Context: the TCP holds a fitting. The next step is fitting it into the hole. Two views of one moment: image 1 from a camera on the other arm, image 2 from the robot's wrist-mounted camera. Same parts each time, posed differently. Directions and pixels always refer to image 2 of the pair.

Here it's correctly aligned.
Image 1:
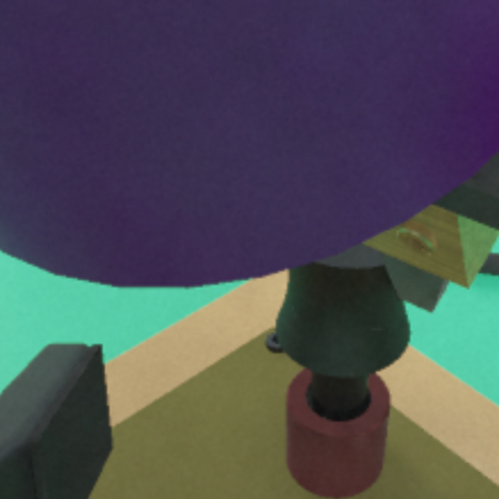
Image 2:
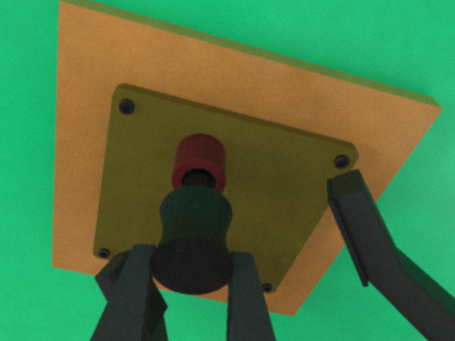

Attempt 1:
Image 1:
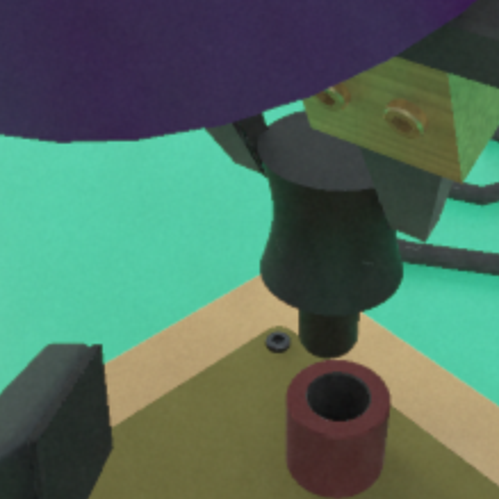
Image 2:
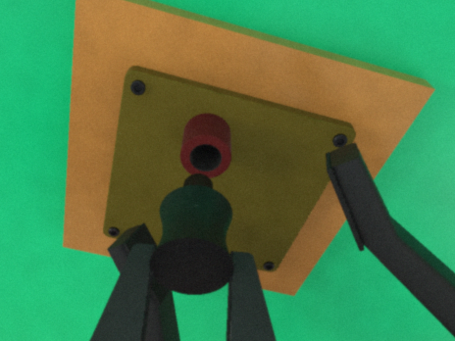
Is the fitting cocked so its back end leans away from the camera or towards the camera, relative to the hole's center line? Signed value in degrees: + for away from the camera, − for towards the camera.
0
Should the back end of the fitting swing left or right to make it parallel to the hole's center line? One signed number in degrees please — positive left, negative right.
0
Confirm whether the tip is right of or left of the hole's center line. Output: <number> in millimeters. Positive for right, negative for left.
-2
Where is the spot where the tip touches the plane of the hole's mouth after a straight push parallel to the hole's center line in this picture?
[200, 161]

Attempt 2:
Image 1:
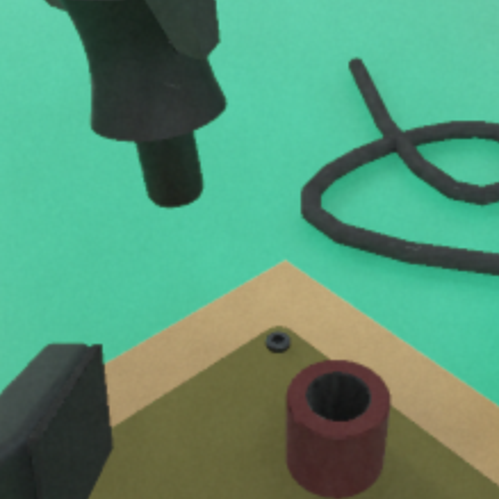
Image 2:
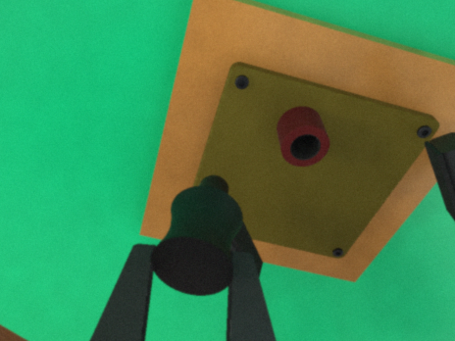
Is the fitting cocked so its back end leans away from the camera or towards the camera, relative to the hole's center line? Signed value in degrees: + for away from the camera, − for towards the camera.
-2
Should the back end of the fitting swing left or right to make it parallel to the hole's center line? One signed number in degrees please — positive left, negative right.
-8
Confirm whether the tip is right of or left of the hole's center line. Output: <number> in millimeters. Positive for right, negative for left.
-33
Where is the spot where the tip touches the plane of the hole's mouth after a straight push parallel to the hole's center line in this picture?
[216, 141]

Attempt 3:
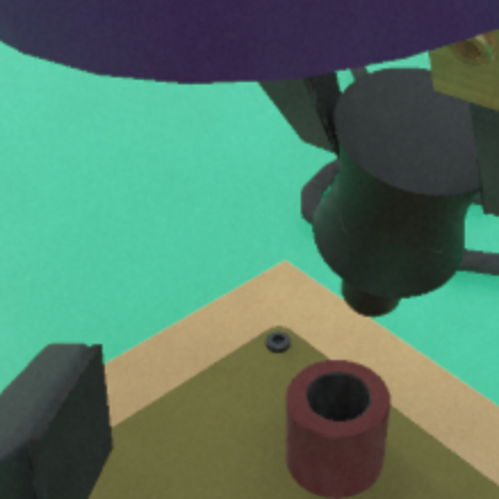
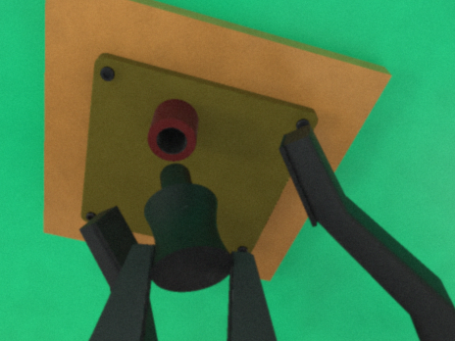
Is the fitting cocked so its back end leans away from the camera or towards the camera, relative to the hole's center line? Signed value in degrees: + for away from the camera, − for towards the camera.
7
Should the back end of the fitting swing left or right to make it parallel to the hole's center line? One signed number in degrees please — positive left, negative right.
14
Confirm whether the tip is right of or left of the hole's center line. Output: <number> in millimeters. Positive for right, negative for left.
3
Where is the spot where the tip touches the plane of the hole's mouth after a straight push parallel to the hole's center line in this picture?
[180, 136]

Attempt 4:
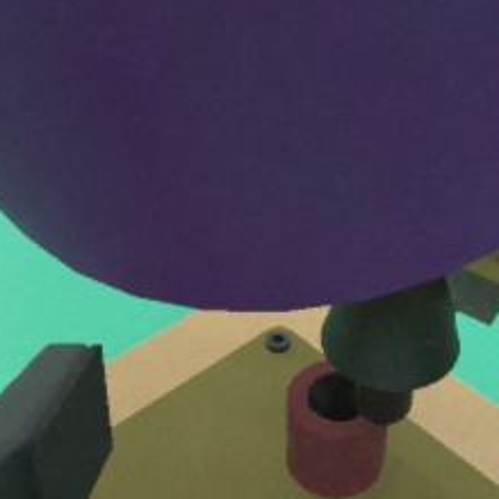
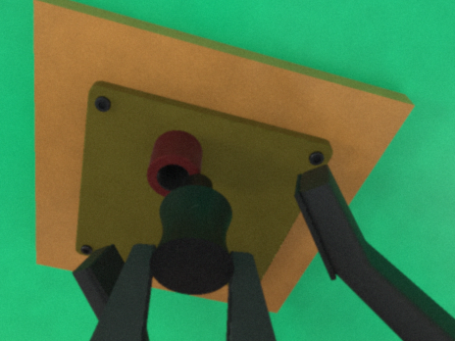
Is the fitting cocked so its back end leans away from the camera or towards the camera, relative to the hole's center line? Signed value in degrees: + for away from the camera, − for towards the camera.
0
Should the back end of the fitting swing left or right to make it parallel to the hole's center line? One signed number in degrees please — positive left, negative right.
0
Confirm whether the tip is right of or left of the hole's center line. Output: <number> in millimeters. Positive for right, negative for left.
8
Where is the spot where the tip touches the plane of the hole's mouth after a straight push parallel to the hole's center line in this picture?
[198, 179]
